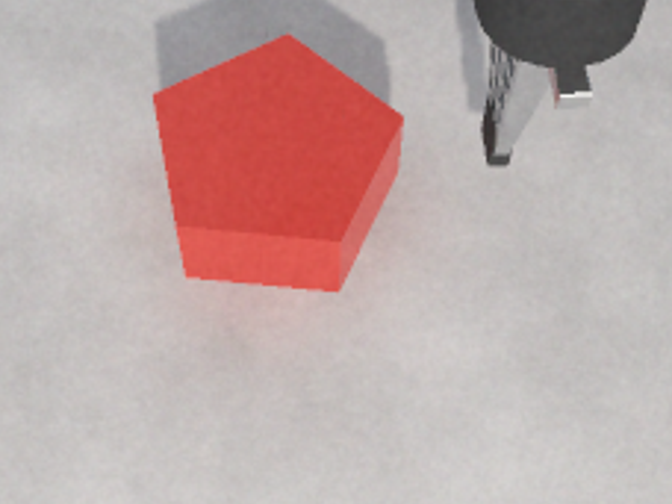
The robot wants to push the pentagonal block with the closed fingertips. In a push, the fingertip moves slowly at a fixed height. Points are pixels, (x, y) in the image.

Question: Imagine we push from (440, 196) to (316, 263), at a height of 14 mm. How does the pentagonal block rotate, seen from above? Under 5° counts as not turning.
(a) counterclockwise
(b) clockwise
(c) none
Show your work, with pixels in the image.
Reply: In the image, it goes mostly left.
The center of mass is at (273, 168). Projected to the push's height, it's at (274, 172).
The push's line passes below the center of mass.
Pushing left, below the center of mass, turns it clockwise.
Answer: b
